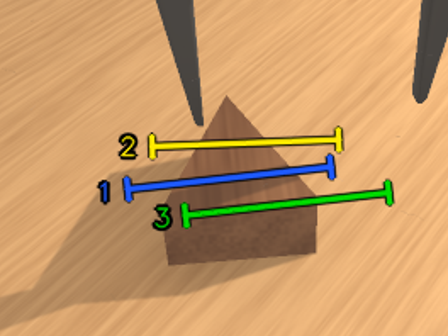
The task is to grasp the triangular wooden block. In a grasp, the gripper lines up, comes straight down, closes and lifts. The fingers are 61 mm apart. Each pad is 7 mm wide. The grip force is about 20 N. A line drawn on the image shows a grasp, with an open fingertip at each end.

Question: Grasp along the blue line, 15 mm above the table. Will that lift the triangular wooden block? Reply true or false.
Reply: true
